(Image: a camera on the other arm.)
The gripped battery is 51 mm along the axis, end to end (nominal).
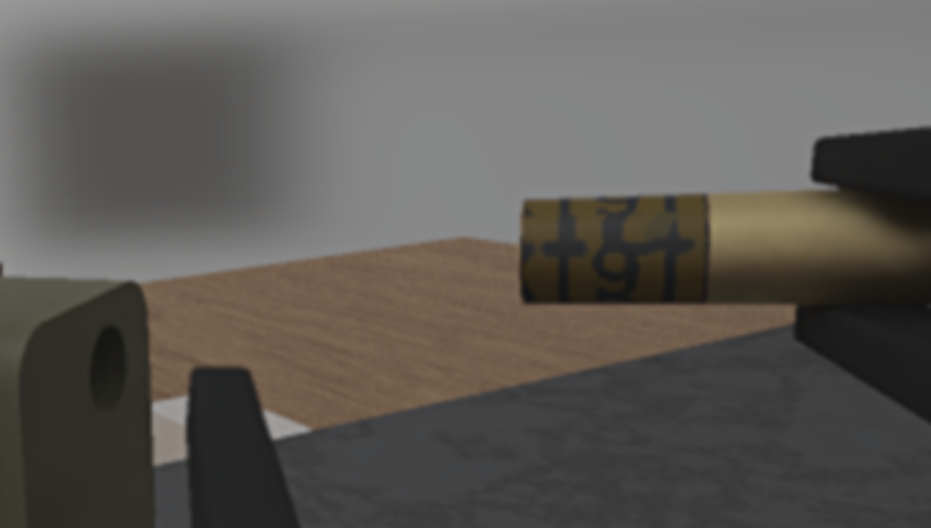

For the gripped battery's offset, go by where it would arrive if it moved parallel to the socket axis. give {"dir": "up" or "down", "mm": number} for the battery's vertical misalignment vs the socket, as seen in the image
{"dir": "up", "mm": 20.4}
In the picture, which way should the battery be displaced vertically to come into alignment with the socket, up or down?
Down
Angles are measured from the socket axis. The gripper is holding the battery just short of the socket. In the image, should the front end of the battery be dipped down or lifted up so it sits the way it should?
up
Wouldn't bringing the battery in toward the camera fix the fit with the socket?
No
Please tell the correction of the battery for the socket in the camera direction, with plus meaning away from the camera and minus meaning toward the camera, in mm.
+10.9 mm
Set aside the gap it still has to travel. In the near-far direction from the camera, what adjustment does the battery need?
Move it farther from the camera.
